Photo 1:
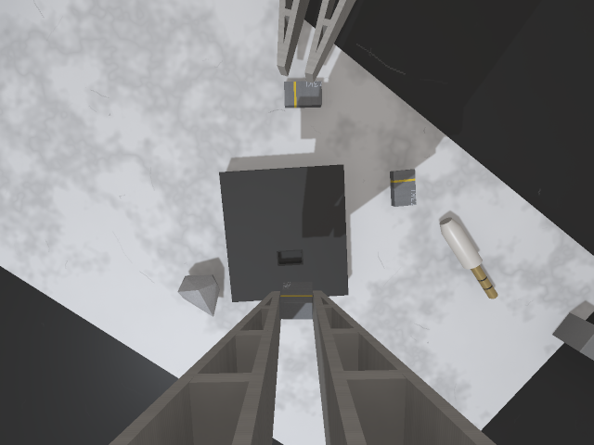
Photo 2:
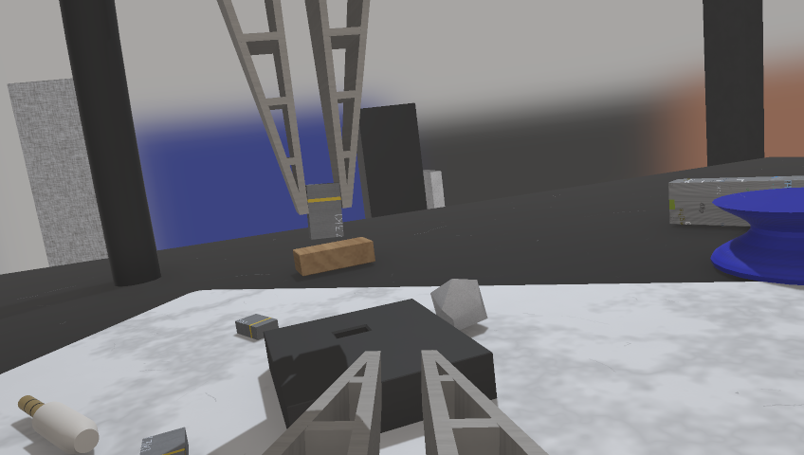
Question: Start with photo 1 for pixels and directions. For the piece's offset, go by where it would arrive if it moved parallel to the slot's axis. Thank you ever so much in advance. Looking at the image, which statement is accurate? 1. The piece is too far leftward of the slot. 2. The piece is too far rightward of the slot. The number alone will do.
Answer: 2
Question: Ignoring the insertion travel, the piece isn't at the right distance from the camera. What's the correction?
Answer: Bring it closer to the camera.
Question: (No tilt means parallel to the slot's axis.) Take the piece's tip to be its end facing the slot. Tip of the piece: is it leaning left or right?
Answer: Right.
